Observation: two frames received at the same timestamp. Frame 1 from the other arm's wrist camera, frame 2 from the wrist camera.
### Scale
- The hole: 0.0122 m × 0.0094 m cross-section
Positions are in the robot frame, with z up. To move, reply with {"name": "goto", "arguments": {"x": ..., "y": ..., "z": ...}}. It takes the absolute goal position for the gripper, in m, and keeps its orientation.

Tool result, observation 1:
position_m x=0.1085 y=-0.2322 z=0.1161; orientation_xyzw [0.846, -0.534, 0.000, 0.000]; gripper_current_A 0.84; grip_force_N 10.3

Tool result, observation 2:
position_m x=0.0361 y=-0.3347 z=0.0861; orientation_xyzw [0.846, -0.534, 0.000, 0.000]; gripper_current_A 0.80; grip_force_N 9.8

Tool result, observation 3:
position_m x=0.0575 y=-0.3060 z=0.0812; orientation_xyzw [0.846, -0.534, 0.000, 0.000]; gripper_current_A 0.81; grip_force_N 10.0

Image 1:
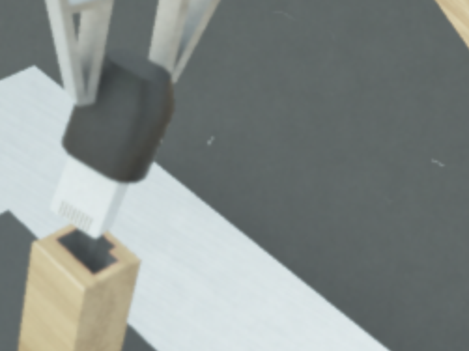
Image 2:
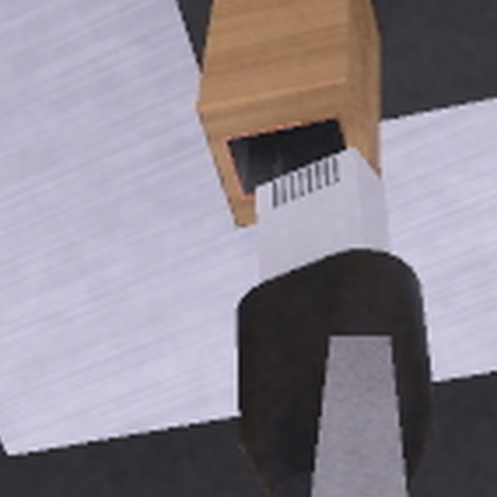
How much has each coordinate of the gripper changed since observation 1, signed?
x=-0.0510 y=-0.0738 z=-0.0349
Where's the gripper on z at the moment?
0.0812 m
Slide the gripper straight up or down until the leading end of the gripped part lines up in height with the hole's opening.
{"name": "goto", "arguments": {"x": 0.0575, "y": -0.3060, "z": 0.0748}}
